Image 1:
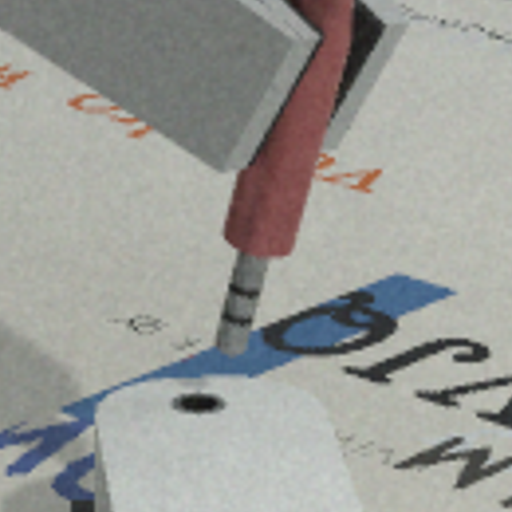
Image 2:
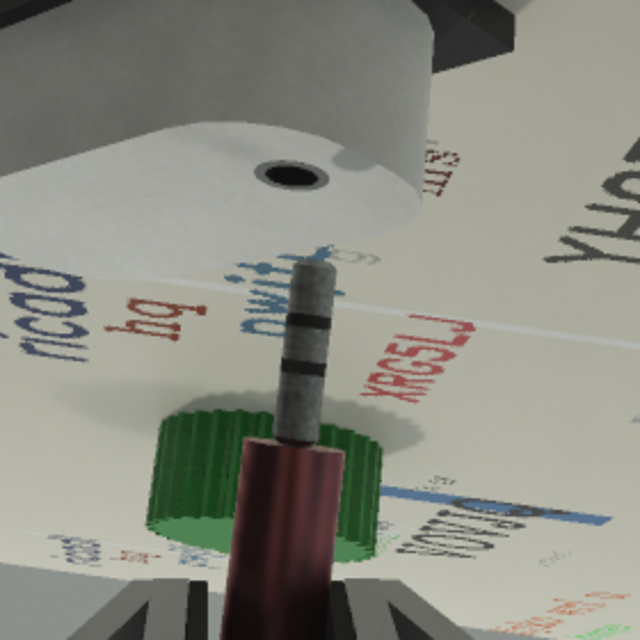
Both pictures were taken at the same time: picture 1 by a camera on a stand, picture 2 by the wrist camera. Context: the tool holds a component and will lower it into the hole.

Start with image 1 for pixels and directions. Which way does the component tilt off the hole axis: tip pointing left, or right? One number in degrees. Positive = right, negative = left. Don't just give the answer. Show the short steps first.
Tip at (228, 349)
30 mm back along its center line: (294, 105)
If it were straight, that would be at (233, 79)
The difference has a component of 60.3 px right
At about 9.73 px/mm, that's 60.3 / 9.73 = 6.2 mm
Its rear end leans asin(6.2 / 30) = 12° that way, so its tip points left
Answer: -12
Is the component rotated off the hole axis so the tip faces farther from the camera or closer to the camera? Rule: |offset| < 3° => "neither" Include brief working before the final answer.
If it were straight, the component would be seen about 68° from end-on
It's seen about 59° from end-on
Its rear end leans 68 - 59 = 9° closer to the camera, so its tip points farther from the camera
Answer: farther
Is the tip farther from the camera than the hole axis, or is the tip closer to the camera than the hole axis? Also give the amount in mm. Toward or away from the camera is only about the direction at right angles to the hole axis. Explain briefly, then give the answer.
Image 1: tip at (228, 349), hole at (198, 403)
Image 2: tip at (315, 260), hole at (291, 175)
Let g be the gap along the axis, d the offset away from image 1's camera, and s the offset to the right in image 1
s ≈ 3.2 mm
In image 1 it looks 5.9 mm out along the axis: 0.92 g + 0.39 d = 5.9
In image 2 it looks 2.6 mm across the axis (right is positive): 0.79 d + 0.62 s = 2.6
Solving: g = 6.1 mm, d = 0.8 mm
Answer: 0.8 mm farther
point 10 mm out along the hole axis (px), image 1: (199, 317)
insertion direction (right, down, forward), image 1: [0.00, 0.90, 0.44]
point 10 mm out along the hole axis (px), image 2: (277, 297)
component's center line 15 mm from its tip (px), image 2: (292, 458)
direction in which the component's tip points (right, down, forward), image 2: [0.13, -0.97, 0.21]
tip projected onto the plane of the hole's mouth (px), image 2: (322, 188)
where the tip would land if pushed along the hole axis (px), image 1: (227, 401)
